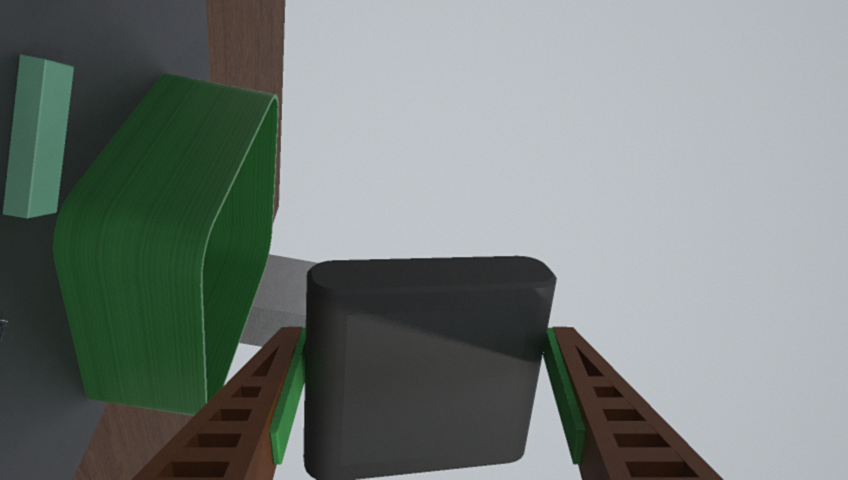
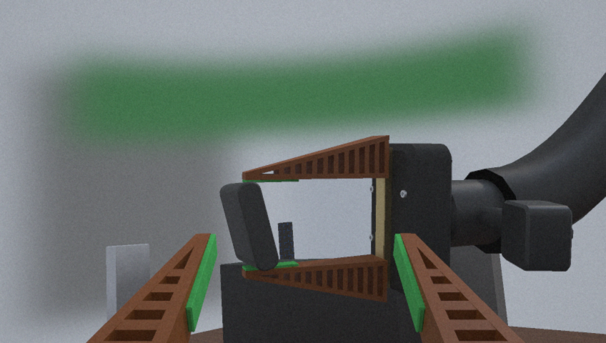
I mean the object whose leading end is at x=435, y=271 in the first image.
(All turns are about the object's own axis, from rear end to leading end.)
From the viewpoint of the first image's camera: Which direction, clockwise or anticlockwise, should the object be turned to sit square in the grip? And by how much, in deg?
clockwise, 13.7°
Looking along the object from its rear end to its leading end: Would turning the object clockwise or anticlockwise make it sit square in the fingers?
anticlockwise
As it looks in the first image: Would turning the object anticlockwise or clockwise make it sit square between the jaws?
clockwise
